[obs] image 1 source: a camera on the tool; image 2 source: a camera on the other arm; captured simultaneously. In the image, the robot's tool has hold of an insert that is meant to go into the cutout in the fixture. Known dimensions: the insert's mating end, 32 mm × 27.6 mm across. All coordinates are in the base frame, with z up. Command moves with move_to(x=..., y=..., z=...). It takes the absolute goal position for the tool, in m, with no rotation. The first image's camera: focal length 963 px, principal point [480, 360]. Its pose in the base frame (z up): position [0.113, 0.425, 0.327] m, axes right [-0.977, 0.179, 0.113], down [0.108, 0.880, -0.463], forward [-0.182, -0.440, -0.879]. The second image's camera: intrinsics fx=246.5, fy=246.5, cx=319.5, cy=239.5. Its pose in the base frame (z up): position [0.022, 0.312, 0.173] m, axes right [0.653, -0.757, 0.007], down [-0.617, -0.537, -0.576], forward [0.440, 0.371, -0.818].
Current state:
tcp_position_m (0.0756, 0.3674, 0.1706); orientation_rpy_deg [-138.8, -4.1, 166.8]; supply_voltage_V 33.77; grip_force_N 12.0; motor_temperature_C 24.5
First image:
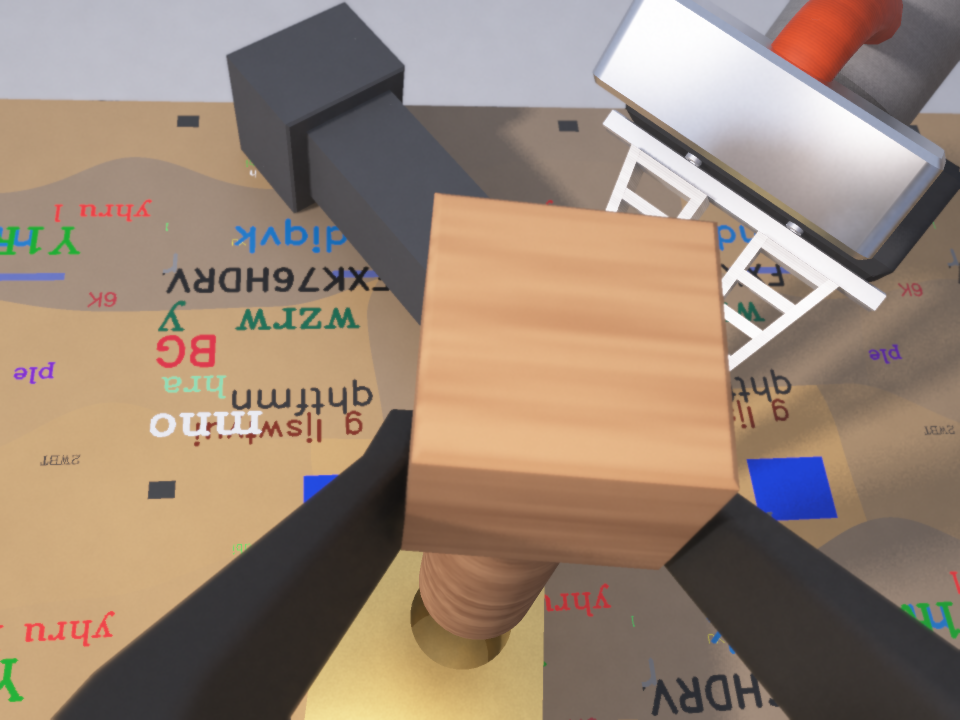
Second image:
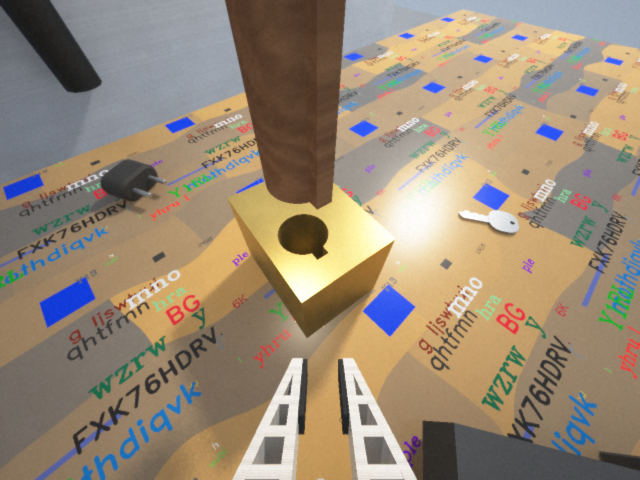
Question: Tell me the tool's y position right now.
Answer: 0.3674

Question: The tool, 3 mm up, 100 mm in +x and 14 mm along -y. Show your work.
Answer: Now at (0.0756, 0.3674, 0.1706)
Move by (0.1000, -0.0140, 0.0030)
x: 0.0756 + 0.1000 = 0.1756
y: 0.3674 - 0.0140 = 0.3534
z: 0.1706 + 0.0030 = 0.1736
=> move_to(x=0.1756, y=0.3534, z=0.1736)
